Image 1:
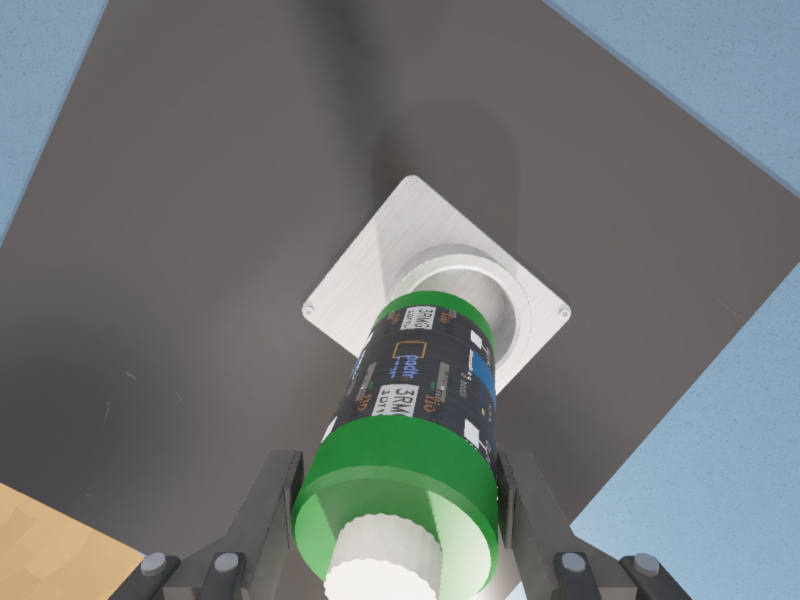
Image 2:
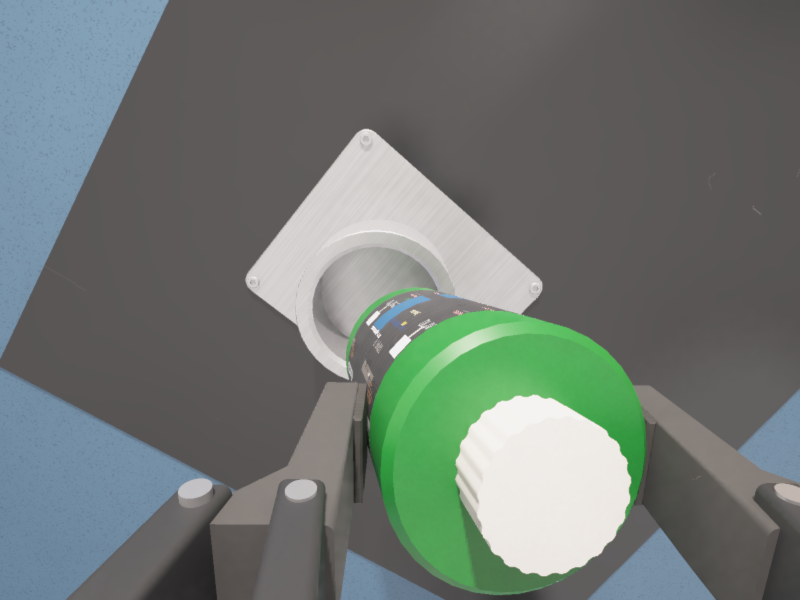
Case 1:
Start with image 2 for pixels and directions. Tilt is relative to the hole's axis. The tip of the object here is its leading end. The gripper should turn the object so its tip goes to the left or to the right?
So the tip goes to the right.

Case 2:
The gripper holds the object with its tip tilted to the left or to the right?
The tip is tilted to the left.

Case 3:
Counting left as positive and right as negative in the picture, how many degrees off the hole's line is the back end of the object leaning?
-9.5°

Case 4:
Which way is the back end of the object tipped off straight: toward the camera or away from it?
The back end is tipped toward the camera.

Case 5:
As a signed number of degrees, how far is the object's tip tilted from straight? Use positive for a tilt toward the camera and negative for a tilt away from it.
-11.8°

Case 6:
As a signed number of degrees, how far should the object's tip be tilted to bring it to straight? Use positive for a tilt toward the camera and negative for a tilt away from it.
+11.8°

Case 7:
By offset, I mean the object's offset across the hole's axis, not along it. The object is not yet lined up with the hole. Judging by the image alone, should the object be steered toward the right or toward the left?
Toward the left

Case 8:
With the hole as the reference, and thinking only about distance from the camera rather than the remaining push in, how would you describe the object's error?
Further from the camera than the target
